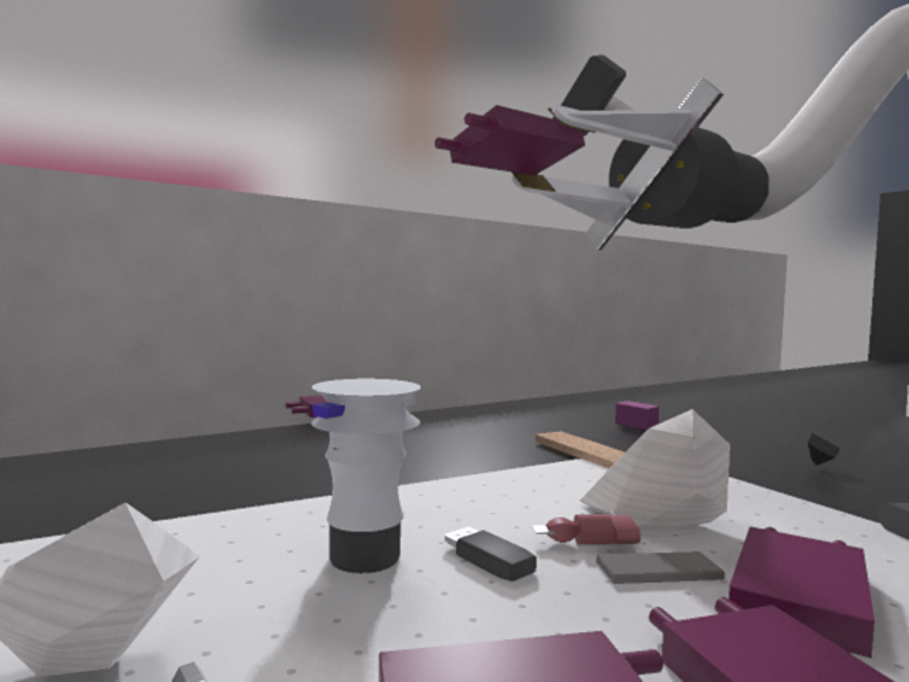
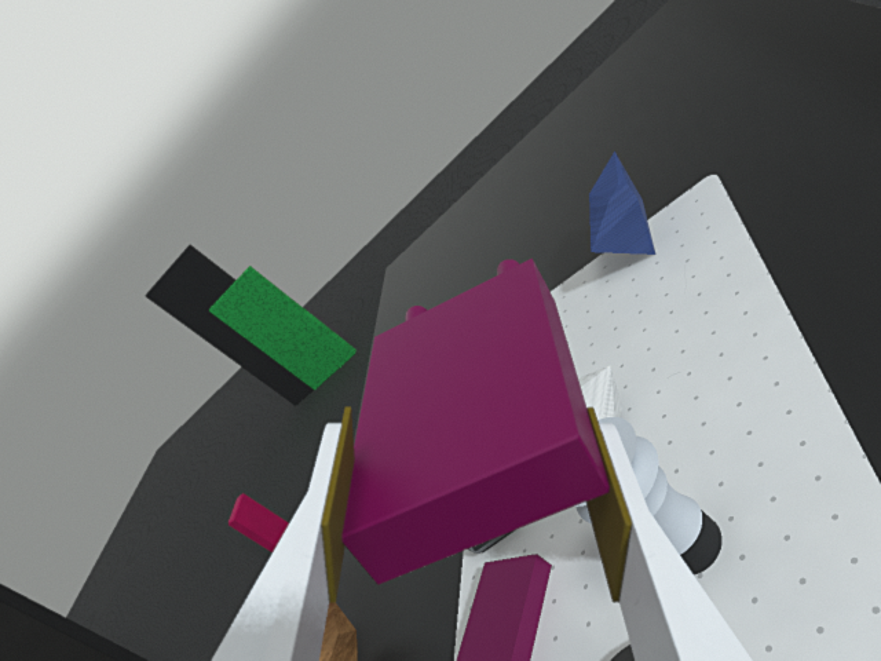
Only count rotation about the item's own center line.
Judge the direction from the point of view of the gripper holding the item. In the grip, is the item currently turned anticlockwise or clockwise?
anticlockwise

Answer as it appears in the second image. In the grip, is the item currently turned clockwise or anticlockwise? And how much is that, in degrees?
29° anticlockwise

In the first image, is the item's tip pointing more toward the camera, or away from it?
toward
